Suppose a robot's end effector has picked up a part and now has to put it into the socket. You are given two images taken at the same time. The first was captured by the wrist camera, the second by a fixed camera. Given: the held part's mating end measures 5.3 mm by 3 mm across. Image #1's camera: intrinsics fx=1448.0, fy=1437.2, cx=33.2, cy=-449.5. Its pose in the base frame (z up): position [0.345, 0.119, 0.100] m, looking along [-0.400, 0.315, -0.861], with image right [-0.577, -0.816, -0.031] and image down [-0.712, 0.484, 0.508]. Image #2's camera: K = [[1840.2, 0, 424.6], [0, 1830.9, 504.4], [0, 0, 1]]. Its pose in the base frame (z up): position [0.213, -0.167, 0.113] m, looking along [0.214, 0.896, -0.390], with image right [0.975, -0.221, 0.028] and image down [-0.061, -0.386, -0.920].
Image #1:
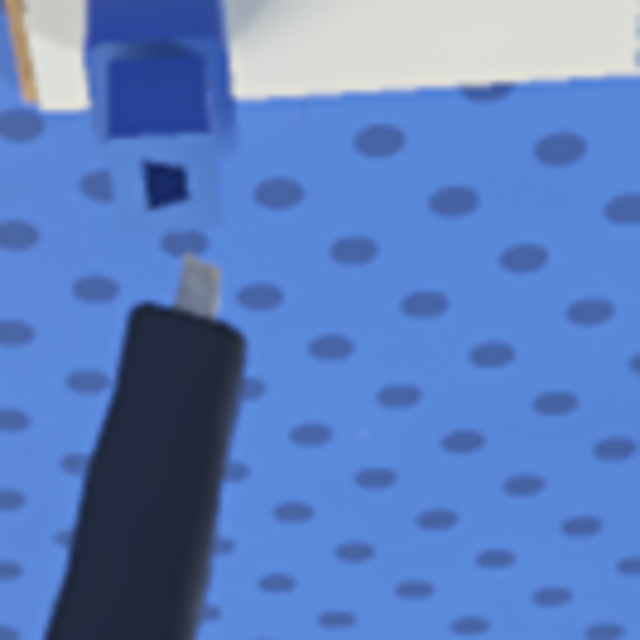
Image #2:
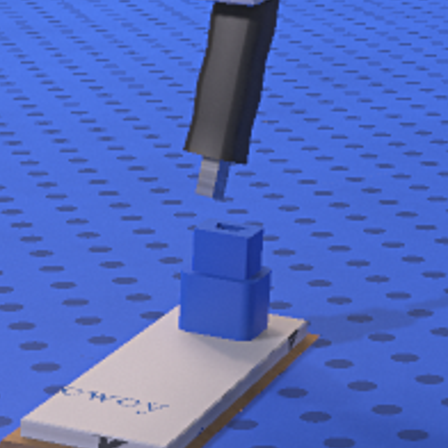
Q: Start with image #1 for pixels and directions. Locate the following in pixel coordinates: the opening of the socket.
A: x=165, y=184
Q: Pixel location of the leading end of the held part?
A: x=202, y=279
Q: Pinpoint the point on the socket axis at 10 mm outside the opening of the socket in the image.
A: x=171, y=294
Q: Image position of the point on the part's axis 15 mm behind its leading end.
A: x=163, y=456
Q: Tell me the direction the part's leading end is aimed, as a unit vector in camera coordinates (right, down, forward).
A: [0.28, -0.39, 0.88]
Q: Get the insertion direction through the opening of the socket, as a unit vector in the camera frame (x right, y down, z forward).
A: [0.04, -0.44, 0.90]
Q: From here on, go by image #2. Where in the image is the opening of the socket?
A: x=229, y=227
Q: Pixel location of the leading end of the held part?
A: x=207, y=196
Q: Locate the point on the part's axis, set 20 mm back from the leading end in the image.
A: x=229, y=90
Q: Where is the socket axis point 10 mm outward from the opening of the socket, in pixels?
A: x=232, y=175
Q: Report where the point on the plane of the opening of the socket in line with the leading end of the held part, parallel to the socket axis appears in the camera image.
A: x=205, y=227
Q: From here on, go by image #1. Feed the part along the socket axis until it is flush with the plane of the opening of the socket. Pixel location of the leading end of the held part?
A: x=197, y=215
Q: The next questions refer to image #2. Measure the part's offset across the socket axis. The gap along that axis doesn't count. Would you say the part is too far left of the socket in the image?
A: Yes
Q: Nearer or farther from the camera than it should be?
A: nearer
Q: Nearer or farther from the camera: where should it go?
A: farther
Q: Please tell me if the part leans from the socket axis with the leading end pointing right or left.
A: left
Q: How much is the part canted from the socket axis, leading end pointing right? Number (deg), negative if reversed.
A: -9
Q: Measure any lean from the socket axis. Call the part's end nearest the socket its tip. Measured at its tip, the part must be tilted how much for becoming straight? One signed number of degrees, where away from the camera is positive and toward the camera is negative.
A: +12°
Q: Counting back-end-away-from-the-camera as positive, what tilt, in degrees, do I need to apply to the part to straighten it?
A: -12 degrees
